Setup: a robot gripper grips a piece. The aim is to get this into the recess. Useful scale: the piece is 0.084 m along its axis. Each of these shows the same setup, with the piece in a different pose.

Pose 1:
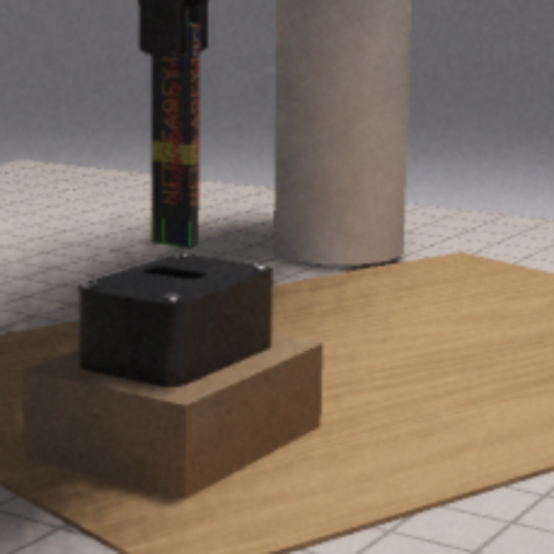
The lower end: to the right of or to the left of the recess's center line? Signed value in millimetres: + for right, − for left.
0

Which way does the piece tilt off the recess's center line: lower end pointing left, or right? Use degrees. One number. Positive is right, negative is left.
0

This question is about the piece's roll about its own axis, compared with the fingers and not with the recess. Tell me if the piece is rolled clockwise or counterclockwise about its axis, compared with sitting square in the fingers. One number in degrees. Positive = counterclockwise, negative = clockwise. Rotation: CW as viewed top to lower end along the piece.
0

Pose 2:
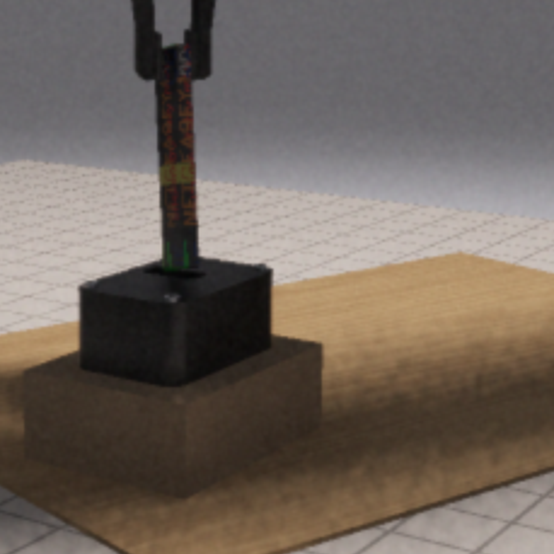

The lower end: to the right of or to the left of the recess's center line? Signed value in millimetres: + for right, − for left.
2

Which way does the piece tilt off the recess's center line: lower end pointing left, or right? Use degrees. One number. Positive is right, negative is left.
3

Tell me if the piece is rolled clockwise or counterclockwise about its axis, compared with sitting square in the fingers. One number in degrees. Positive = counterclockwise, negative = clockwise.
19

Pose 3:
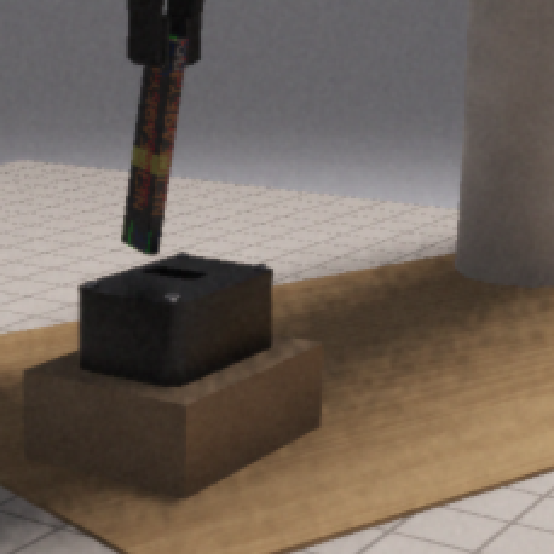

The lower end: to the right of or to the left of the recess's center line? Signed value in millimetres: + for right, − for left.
-13

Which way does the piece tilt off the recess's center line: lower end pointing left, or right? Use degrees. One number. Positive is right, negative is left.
-7

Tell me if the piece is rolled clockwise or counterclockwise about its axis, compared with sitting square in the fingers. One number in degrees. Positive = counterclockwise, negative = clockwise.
0

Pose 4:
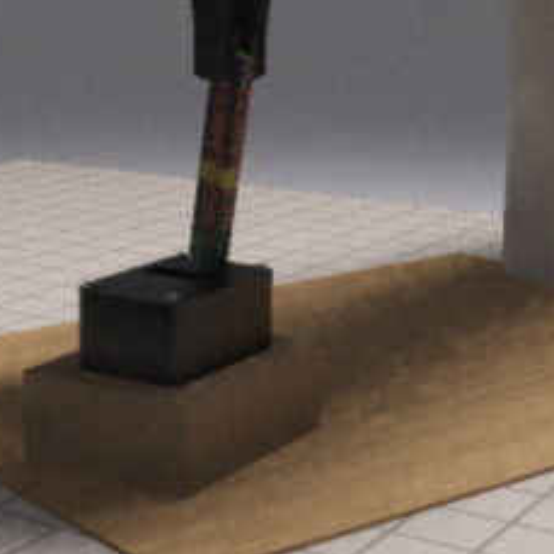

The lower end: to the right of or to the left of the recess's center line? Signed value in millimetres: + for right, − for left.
13

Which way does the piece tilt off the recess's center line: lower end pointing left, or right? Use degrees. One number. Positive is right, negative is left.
-6

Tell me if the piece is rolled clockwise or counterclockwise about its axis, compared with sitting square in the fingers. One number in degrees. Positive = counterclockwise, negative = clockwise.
0

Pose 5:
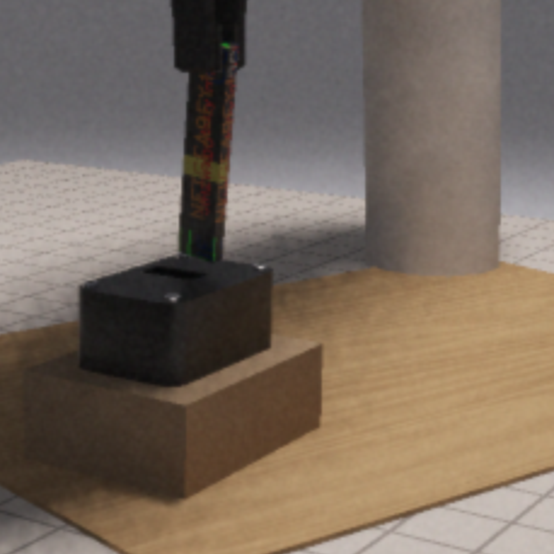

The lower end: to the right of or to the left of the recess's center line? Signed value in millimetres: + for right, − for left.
10

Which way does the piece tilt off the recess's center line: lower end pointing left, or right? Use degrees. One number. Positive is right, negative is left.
-3

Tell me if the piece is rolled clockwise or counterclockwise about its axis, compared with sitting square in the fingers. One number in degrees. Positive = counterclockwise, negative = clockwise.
0

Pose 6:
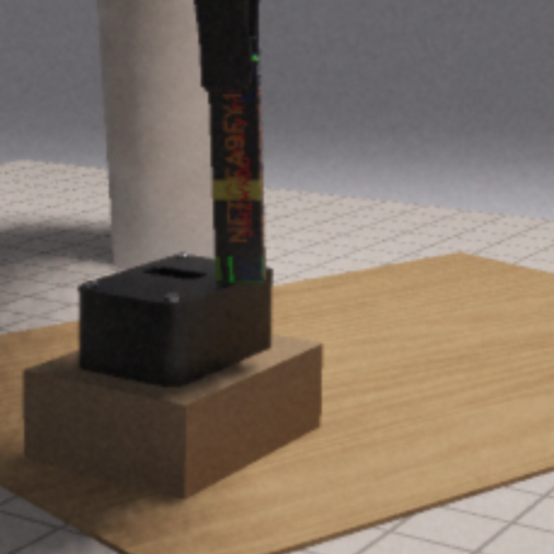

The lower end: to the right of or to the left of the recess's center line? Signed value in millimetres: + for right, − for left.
25

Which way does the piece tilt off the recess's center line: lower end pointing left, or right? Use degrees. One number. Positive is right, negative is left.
3

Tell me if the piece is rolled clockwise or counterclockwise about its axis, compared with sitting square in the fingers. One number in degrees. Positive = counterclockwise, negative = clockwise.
0

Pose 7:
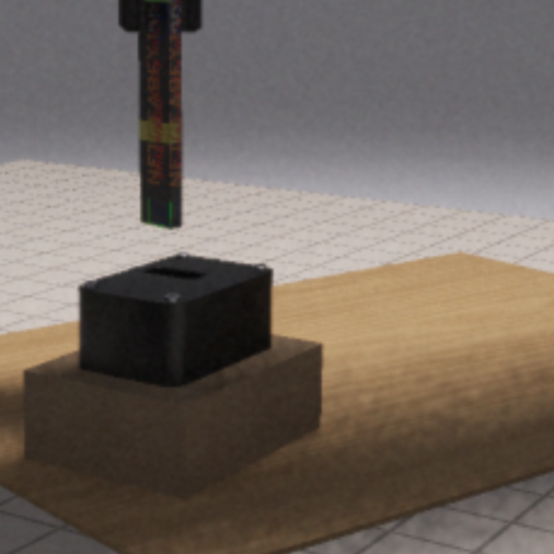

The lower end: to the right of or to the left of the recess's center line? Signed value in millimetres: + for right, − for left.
-5

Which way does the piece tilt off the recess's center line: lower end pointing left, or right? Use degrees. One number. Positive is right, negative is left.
1

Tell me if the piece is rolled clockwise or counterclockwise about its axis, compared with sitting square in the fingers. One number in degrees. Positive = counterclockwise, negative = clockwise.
29
